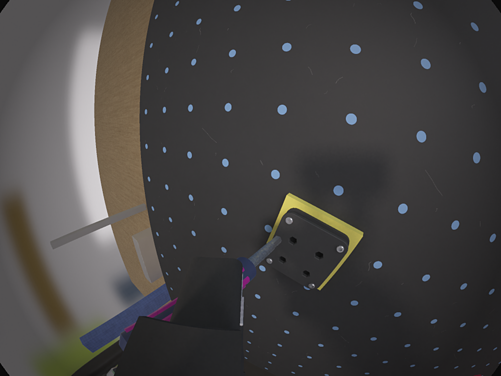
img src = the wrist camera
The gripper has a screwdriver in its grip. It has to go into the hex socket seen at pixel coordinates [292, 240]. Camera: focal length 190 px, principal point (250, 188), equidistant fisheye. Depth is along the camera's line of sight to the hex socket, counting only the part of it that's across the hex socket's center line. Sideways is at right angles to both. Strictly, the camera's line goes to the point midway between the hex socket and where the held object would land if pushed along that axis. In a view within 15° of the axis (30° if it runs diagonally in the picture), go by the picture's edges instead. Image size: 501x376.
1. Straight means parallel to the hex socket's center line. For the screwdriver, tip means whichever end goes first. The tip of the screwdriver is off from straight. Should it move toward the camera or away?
toward
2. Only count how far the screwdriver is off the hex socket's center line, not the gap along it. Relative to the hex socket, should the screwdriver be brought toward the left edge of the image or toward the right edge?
It should be brought toward the right edge.
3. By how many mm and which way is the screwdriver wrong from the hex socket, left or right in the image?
8.3 mm left
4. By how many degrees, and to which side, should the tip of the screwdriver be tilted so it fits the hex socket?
4° to the left
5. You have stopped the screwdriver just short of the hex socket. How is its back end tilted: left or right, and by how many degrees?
Left, 4°
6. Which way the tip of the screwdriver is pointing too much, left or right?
It points too much to the right.
